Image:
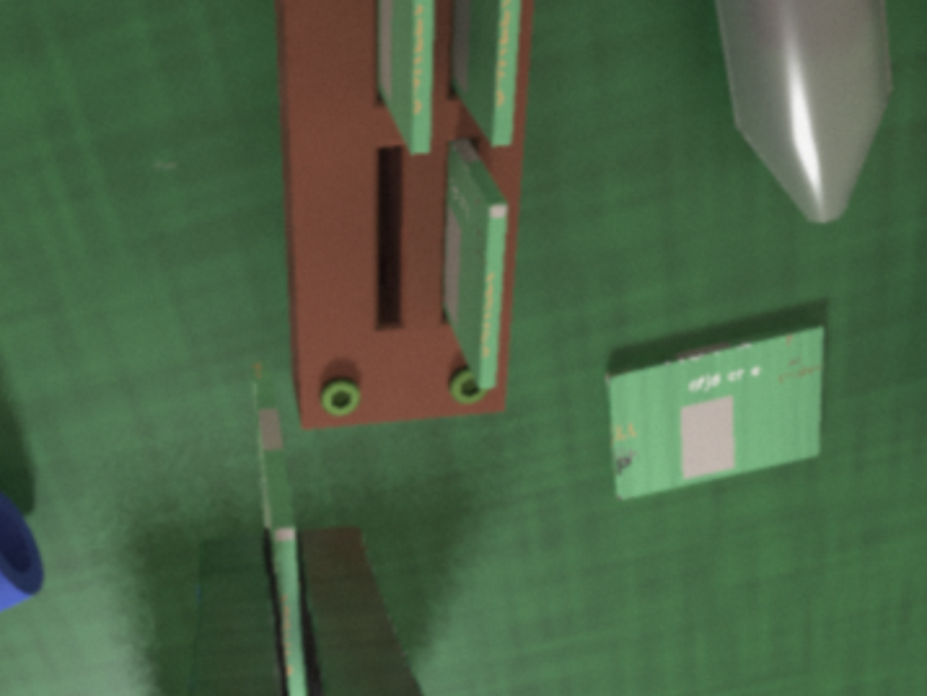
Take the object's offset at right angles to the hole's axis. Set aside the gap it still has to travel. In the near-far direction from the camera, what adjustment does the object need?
Move it nearer the camera.
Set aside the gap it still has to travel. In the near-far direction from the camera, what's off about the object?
It's too far from the camera.
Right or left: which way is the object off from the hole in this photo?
It's off to the left.
